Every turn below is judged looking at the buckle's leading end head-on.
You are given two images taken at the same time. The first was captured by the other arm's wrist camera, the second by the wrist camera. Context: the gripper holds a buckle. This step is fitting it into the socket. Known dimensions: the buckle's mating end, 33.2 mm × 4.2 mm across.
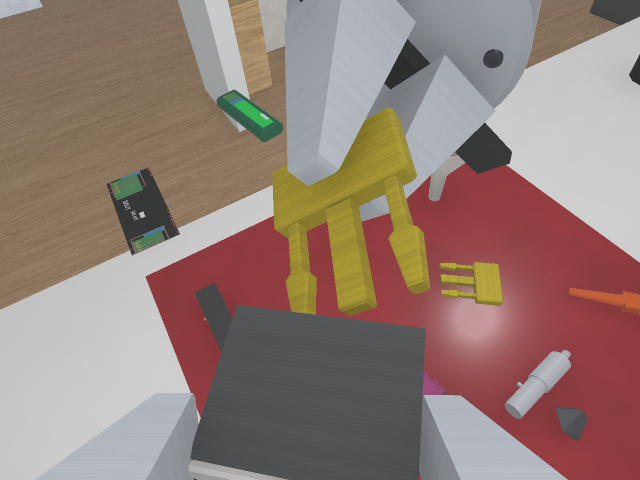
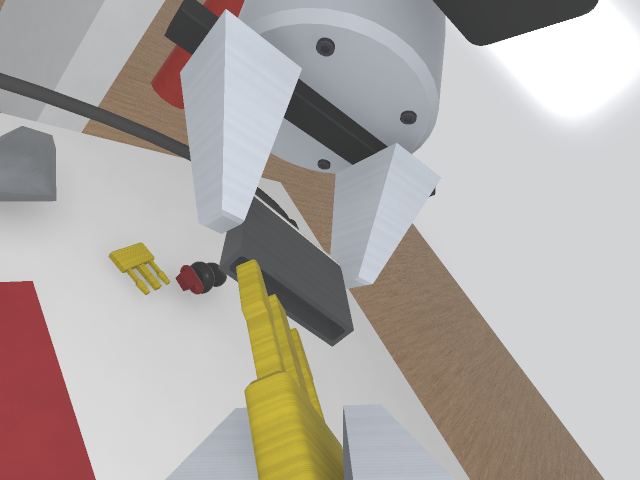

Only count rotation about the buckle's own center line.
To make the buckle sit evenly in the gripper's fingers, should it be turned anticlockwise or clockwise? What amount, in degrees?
15° anticlockwise
